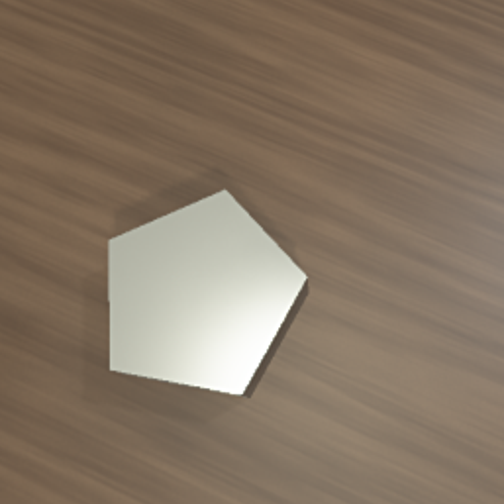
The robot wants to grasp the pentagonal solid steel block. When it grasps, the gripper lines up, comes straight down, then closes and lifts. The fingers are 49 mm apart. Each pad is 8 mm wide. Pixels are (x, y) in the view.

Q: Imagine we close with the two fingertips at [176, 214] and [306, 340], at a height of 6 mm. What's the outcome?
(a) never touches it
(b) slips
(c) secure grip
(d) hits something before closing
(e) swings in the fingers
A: c
